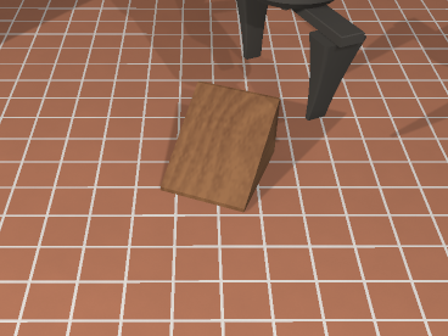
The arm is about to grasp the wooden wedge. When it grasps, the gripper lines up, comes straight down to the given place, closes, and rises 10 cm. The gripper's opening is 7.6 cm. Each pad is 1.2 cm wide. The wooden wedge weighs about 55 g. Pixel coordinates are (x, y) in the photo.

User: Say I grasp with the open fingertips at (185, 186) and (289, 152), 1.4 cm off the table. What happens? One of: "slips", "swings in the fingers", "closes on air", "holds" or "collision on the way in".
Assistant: slips
